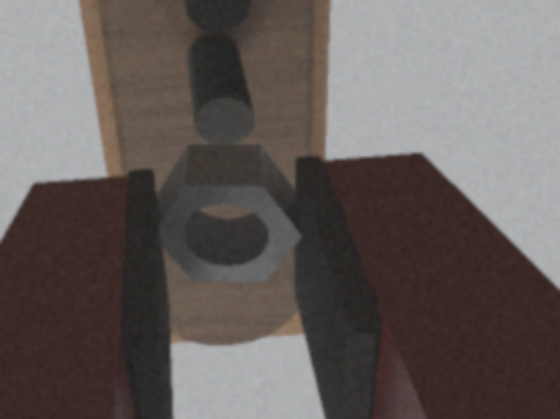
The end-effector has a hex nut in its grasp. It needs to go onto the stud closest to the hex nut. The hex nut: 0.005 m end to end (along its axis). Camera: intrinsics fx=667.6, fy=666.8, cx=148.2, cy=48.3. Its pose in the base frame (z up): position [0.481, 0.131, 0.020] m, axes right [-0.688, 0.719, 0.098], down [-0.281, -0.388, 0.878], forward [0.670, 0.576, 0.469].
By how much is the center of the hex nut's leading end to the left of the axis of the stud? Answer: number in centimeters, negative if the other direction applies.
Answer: 0.1

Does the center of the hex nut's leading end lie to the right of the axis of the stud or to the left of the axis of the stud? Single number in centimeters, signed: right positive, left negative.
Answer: -0.1

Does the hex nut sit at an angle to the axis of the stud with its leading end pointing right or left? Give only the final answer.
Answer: right

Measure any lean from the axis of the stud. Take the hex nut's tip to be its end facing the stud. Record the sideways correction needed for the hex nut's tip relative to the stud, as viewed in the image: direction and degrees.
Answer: Left, 6°

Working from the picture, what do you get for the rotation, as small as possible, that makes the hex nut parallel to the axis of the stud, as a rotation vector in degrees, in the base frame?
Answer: [1, -1, -6]

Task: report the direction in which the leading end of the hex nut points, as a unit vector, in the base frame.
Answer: [0.64, 0.77, -0.02]

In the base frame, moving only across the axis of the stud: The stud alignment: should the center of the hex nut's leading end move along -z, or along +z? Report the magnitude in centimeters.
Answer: 0.1 cm +z

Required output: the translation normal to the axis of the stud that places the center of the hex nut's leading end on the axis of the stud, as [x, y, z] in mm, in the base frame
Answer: [-0.6, 0.6, 0.5]

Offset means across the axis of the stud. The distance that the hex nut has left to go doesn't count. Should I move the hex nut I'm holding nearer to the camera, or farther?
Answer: I should move it farther.

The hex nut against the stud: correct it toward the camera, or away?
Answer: away
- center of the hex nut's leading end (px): x=226, y=189
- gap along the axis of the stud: 1.0 cm
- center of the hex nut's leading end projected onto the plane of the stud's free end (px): x=215, y=117
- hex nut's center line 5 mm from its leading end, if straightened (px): x=233, y=233
